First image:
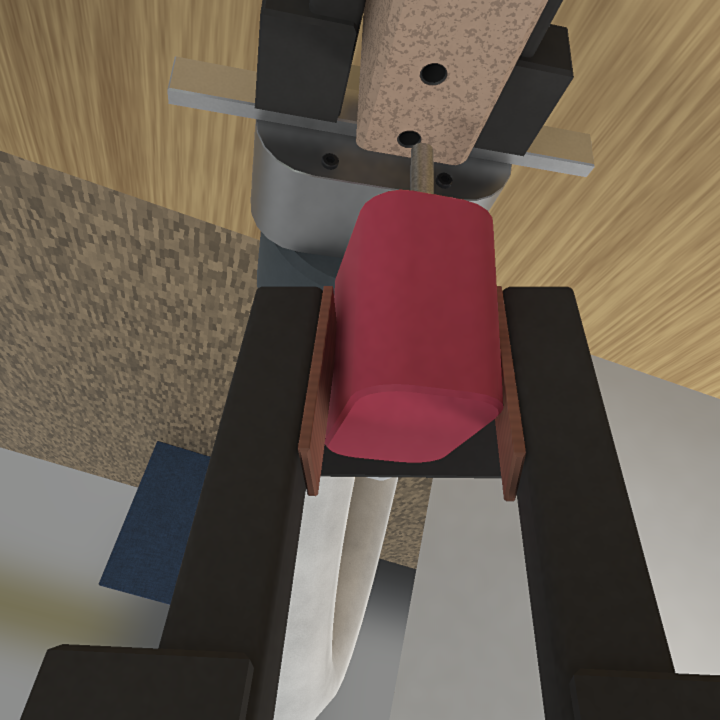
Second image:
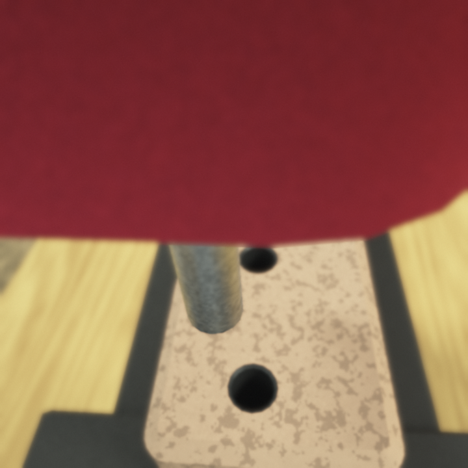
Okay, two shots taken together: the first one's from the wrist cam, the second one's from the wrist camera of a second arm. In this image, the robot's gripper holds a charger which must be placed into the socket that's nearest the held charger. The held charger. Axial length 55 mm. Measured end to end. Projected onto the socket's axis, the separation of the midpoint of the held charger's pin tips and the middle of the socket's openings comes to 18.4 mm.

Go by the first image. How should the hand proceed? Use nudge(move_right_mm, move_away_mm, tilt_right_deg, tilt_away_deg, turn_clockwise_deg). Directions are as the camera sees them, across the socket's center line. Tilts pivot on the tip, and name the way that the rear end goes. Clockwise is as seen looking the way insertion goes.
nudge(2.5, -1.4, 0, 0, -1)
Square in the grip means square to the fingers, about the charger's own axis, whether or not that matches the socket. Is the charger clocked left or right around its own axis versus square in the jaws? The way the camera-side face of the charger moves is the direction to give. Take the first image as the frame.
right
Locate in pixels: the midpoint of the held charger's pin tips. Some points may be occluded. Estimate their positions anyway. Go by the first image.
(408, 179)
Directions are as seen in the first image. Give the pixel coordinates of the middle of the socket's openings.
(420, 108)
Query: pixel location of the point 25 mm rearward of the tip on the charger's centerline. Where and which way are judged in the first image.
(407, 282)
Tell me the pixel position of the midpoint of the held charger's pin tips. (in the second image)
(228, 225)
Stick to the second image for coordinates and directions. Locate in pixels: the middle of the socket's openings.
(255, 314)
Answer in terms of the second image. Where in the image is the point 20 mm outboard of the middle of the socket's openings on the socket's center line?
(251, 198)
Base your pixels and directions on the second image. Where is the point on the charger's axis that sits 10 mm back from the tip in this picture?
(219, 134)
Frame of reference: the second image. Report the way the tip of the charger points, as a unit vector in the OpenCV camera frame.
[0.06, 0.70, 0.72]
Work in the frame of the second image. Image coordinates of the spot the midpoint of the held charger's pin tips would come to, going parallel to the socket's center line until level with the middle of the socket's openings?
(238, 328)
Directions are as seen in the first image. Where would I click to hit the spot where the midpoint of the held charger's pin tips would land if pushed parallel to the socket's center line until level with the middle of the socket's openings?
(409, 114)
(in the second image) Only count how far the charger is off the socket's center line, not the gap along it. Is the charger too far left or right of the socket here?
left
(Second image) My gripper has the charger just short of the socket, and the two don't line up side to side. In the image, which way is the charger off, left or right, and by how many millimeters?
Left, 2.3 mm
